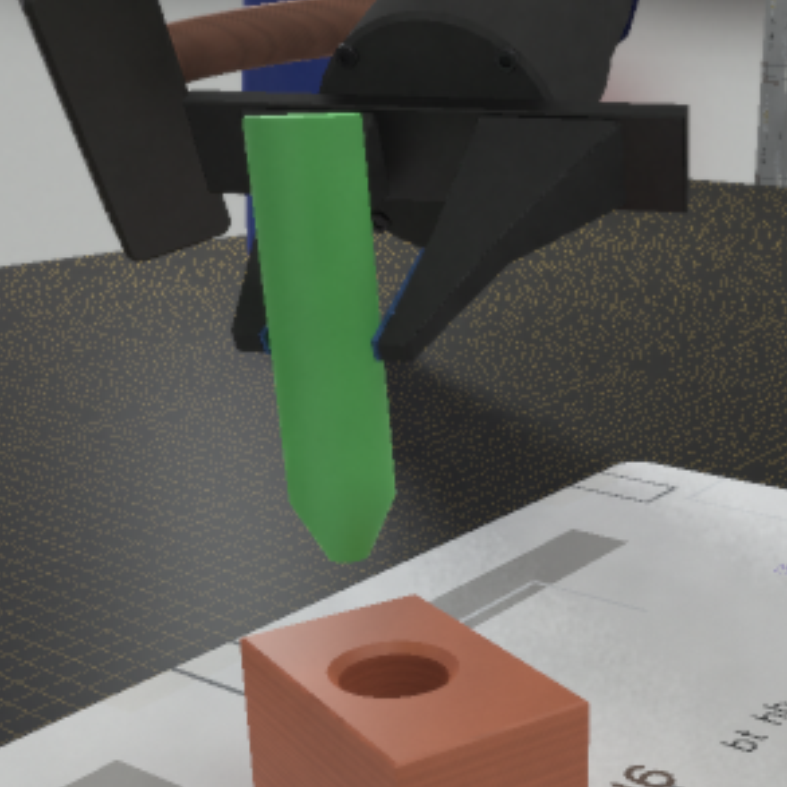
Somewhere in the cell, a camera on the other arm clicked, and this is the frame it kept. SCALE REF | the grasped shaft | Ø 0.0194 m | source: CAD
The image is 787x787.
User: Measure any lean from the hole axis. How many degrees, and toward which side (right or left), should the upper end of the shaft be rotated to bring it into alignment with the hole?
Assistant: 3° to the right

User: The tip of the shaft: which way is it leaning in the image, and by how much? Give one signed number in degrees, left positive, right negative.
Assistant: -3°

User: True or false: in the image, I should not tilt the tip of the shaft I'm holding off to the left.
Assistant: False

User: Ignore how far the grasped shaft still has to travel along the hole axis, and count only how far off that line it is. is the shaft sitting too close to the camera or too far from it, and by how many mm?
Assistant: too far from the camera, 3.3 mm

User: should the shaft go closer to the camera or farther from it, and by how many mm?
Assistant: closer to the camera, 3.3 mm

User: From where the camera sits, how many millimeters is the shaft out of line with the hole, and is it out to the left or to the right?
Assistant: 7.3 mm, to the left
